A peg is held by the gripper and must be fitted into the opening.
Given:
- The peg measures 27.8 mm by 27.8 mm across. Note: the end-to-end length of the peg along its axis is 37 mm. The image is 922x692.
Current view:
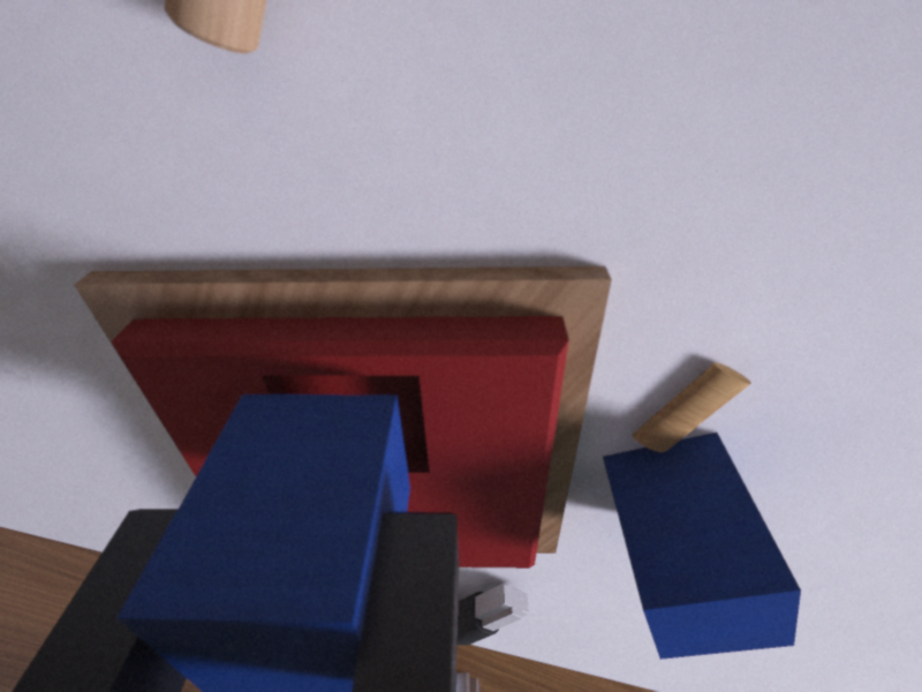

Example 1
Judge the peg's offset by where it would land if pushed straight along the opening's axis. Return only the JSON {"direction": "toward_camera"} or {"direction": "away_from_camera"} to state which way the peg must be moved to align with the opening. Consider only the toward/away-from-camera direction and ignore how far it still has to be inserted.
{"direction": "toward_camera"}
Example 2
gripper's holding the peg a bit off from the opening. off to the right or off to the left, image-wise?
to the left
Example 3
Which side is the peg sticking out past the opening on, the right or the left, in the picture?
left
